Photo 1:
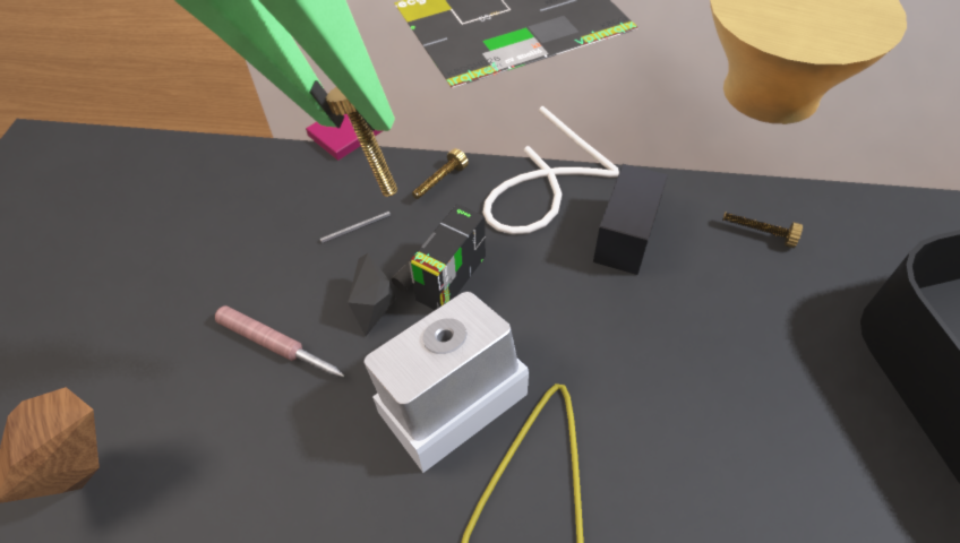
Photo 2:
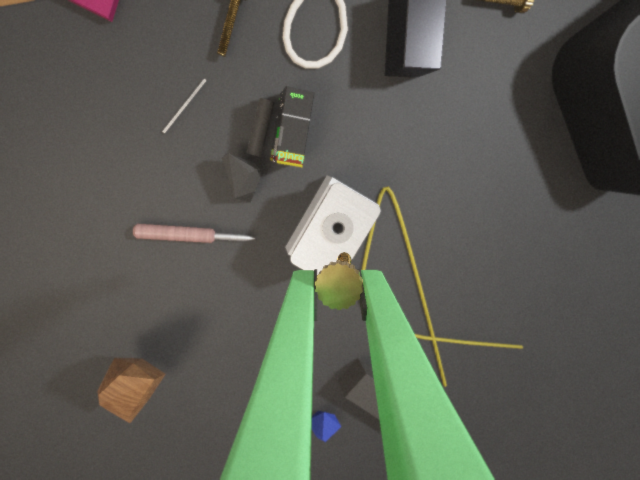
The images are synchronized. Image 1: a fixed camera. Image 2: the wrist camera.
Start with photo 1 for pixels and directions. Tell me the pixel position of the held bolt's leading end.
(390, 192)
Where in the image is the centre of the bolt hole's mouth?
(444, 334)
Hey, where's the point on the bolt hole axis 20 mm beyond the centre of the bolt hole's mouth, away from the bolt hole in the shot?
(434, 304)
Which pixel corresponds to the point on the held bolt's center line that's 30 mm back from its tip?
(359, 122)
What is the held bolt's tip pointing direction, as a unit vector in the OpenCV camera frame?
[0.28, 0.74, 0.61]
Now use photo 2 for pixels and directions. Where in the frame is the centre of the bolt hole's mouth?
(338, 228)
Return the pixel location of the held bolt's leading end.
(344, 258)
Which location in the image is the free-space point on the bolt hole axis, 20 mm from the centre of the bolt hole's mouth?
(339, 232)
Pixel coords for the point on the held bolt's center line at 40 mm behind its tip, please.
(339, 284)
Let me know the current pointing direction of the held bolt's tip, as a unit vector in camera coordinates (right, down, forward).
[0.11, -0.15, 0.98]
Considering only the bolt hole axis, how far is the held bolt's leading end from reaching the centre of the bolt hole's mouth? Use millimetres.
83.8 mm
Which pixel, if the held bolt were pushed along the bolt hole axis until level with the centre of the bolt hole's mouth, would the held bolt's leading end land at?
(335, 233)
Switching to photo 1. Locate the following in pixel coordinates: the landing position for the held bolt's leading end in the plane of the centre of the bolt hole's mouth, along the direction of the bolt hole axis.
(438, 339)
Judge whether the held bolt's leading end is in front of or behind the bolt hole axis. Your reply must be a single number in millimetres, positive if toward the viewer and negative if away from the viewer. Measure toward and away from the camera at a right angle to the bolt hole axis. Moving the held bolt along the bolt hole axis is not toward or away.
1.4
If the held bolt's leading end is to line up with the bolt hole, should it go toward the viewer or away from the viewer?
Away
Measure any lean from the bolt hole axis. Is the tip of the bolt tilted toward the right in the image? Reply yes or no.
yes
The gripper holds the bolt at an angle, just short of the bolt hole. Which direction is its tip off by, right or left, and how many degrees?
Right, 5 degrees
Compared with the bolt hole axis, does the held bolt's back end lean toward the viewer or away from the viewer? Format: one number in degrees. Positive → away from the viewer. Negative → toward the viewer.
4
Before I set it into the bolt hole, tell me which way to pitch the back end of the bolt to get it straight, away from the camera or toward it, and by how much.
Toward the camera by 4°
